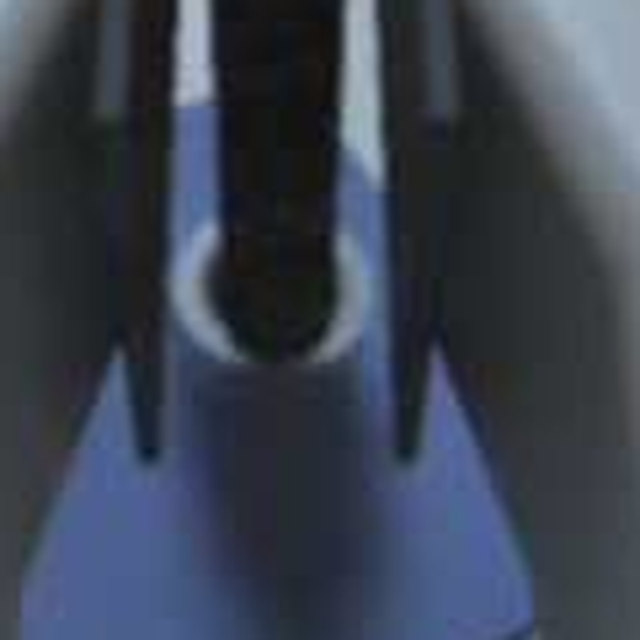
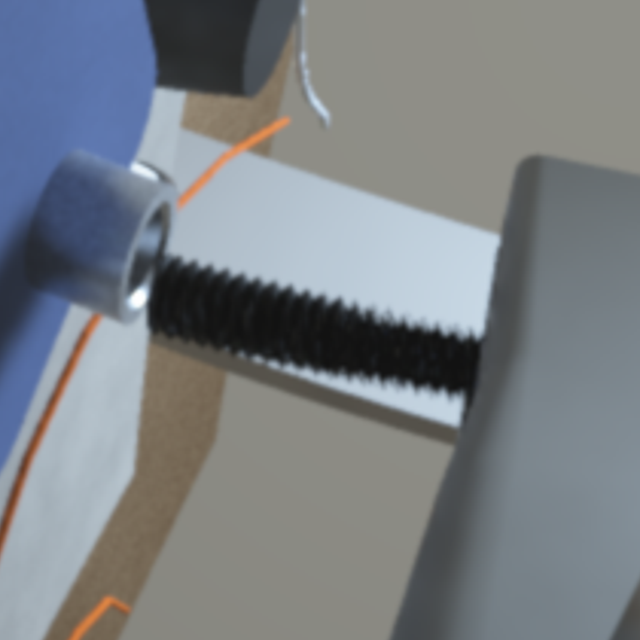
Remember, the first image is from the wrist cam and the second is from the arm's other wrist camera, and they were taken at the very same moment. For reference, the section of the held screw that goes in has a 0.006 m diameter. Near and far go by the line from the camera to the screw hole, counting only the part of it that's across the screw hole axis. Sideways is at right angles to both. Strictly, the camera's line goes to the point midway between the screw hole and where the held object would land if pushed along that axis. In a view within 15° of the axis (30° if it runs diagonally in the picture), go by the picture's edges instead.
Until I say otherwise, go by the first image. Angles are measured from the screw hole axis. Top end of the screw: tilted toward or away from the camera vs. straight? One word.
away
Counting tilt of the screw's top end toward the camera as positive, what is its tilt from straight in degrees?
-3°
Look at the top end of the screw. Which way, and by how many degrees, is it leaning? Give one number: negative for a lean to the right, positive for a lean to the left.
+5°
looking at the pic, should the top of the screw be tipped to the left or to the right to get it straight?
right
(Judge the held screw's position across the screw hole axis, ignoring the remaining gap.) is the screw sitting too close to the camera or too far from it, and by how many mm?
too close to the camera, 3.0 mm
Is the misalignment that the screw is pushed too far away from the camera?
No
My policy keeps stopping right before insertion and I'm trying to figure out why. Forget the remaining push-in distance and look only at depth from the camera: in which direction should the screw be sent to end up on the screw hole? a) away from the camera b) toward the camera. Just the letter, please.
a
